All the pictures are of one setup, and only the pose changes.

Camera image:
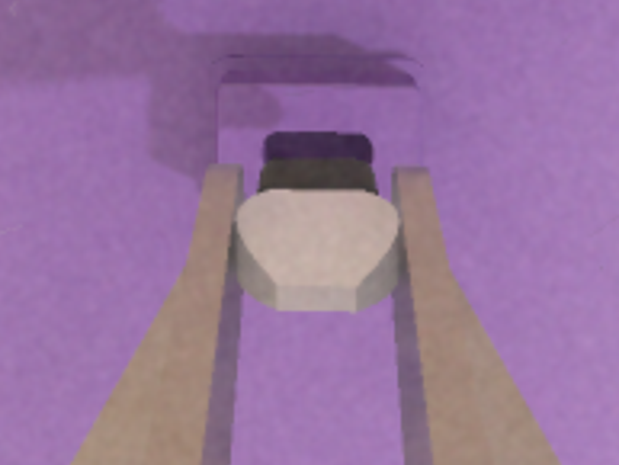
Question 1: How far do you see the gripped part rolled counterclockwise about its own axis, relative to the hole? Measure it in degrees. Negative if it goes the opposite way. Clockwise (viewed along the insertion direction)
0.0
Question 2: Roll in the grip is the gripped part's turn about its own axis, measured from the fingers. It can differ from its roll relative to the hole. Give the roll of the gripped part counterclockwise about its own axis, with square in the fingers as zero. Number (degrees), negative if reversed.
0.0

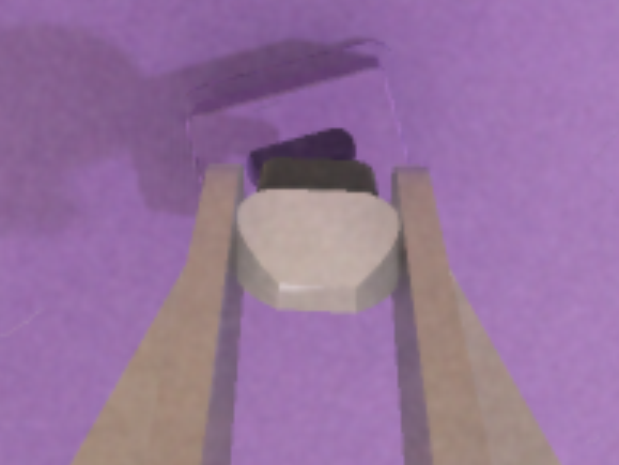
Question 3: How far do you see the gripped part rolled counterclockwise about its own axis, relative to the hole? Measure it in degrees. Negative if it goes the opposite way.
-17.4
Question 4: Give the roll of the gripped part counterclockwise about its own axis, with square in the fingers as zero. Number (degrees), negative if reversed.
-1.5

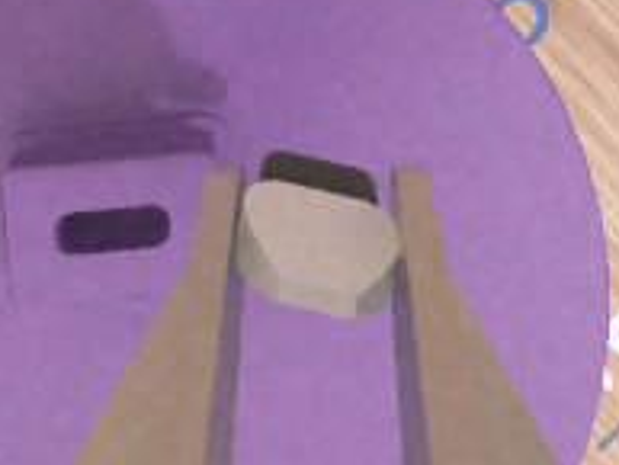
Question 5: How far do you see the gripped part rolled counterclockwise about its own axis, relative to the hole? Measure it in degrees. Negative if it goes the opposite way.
-17.1
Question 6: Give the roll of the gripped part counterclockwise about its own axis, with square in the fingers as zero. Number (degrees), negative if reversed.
-12.1

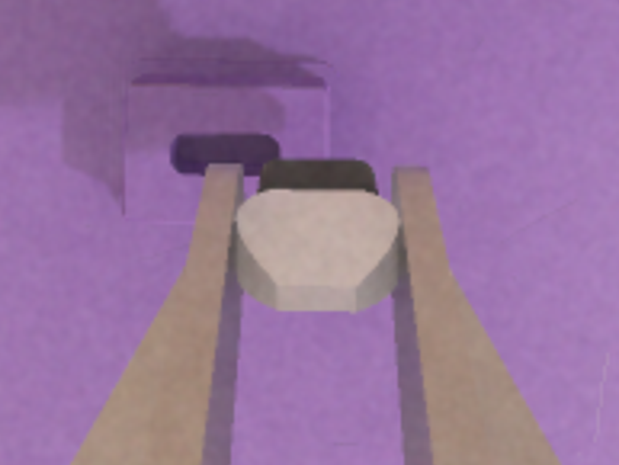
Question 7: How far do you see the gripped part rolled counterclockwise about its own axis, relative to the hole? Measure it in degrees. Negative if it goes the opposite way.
0.3
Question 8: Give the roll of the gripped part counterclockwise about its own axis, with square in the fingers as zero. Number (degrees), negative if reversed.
0.0

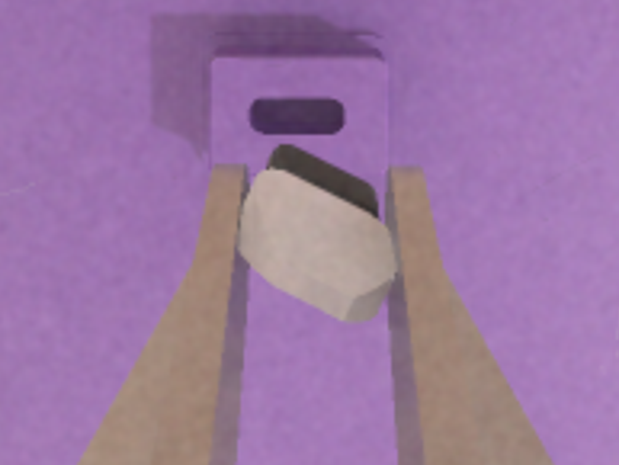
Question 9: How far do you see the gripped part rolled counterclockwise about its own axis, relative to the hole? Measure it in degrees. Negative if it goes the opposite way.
-25.2
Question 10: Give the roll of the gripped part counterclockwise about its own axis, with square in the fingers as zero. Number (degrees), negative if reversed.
-25.2

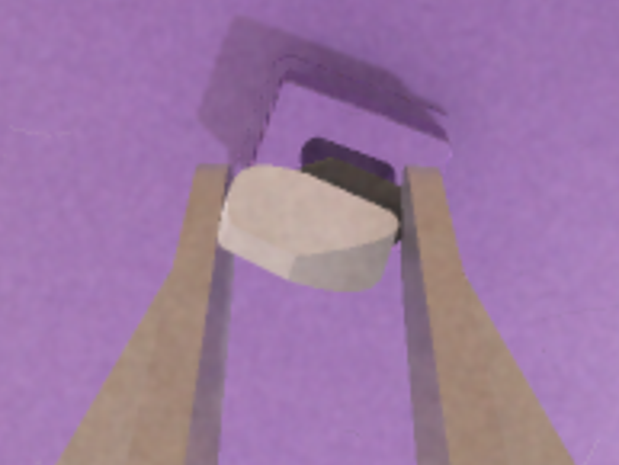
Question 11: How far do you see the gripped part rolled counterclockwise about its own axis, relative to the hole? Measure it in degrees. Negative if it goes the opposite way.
2.7
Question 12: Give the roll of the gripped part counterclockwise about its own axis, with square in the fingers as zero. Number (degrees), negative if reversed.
-19.0

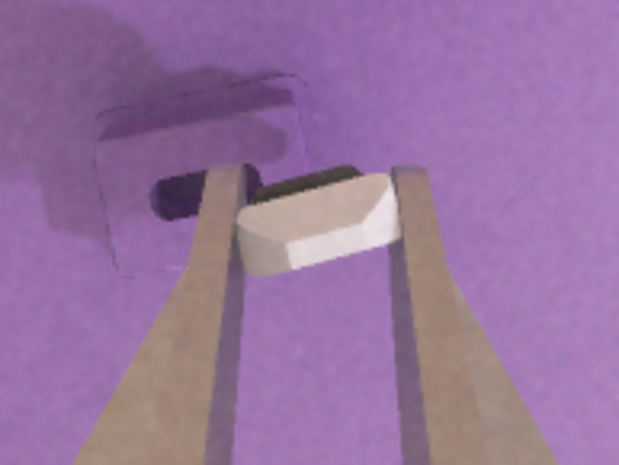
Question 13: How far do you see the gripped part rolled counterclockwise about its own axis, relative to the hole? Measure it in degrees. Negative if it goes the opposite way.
2.4
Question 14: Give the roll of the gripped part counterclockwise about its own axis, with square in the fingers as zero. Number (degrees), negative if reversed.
14.6

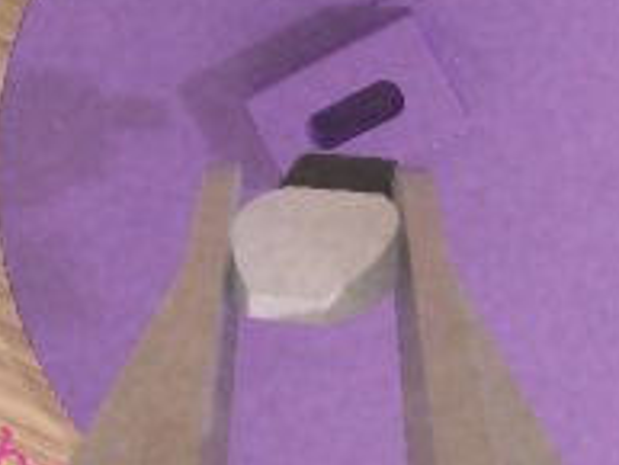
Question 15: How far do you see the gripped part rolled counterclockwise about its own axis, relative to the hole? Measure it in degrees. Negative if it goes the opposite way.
-28.7
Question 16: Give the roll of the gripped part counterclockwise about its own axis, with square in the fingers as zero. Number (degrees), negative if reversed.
0.2
